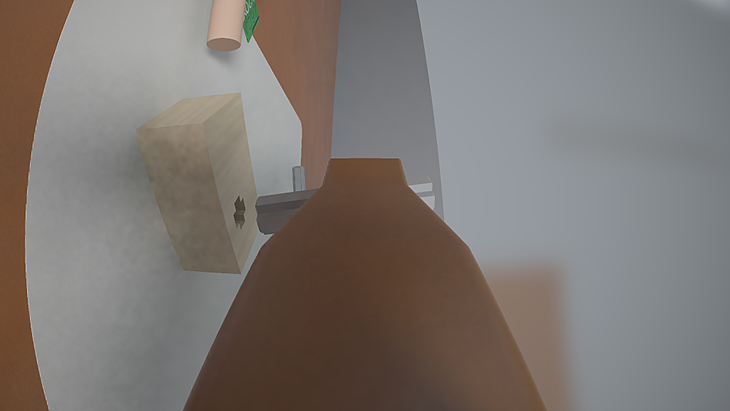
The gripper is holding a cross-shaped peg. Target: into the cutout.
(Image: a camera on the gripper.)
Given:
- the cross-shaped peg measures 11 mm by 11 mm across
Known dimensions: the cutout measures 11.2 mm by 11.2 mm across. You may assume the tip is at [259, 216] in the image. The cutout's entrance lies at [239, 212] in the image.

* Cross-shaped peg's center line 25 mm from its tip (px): [338, 205]
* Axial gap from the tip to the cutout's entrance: 11.5 mm
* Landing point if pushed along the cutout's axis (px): [226, 215]

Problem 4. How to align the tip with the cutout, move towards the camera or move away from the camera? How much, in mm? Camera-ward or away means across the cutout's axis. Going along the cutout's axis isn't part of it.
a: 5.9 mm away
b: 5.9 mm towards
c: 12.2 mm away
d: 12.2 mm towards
c

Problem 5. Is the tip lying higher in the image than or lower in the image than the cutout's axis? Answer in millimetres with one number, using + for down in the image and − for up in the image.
1.1

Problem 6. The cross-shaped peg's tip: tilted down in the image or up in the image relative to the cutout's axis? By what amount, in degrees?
8° down

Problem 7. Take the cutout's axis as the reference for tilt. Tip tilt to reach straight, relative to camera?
4° away from the camera.

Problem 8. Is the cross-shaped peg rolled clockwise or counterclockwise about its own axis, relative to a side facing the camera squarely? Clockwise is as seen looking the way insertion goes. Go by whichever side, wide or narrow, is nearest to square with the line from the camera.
Counterclockwise
